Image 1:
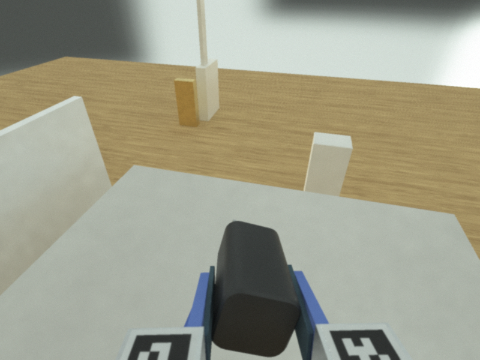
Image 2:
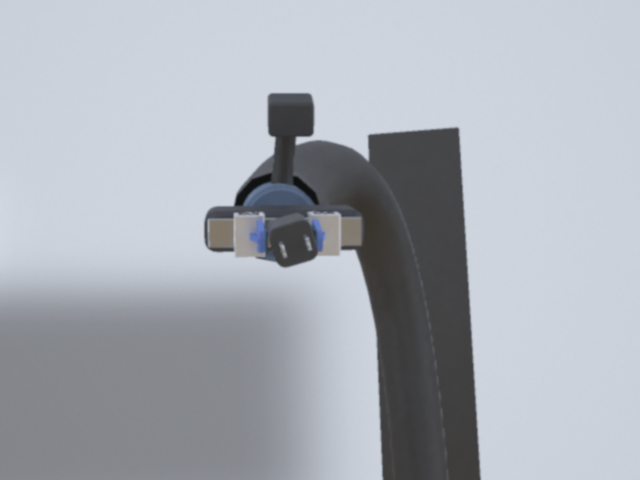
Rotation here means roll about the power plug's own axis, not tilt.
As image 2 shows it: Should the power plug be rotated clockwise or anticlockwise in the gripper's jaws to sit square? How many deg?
Clockwise, 16°
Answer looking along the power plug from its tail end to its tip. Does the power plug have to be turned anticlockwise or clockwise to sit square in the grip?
Anticlockwise
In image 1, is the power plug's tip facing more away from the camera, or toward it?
Away
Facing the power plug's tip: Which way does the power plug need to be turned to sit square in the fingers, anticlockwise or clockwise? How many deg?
Clockwise, 16°
